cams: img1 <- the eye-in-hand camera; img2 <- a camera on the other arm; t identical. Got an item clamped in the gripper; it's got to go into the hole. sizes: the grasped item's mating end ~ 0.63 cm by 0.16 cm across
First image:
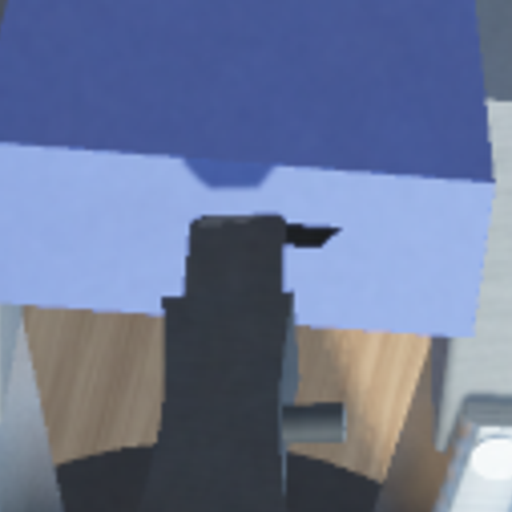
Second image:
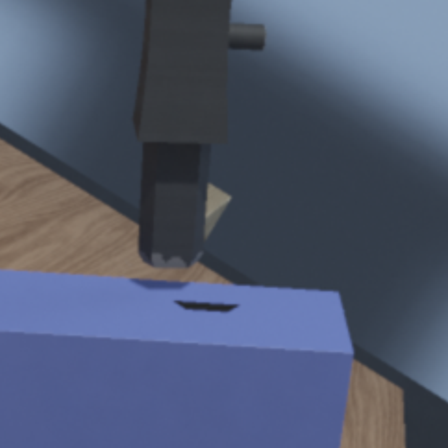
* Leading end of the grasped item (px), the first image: (239, 223)
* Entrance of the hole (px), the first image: (292, 235)
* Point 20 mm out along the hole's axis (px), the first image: (287, 411)
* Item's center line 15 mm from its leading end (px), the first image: (230, 354)
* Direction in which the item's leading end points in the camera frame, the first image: [-0.03, -0.52, 0.85]
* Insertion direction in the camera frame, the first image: [-0.03, -0.52, 0.85]
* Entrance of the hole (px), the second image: (206, 306)
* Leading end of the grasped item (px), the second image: (170, 265)
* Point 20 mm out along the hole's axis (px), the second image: (223, 102)
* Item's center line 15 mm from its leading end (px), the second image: (180, 113)
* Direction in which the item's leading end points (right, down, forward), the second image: [-0.08, 0.91, 0.41]
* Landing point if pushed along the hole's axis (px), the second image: (168, 293)
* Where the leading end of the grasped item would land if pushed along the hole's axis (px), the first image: (240, 199)
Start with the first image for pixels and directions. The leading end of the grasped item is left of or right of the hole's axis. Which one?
Left
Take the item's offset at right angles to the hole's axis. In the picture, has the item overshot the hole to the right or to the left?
It has overshot to the left.
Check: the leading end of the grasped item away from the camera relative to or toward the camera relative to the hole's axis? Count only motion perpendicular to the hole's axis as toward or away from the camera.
Toward
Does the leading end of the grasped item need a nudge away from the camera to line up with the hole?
Yes
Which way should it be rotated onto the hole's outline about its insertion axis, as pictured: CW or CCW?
CW
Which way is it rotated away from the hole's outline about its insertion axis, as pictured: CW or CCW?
CCW
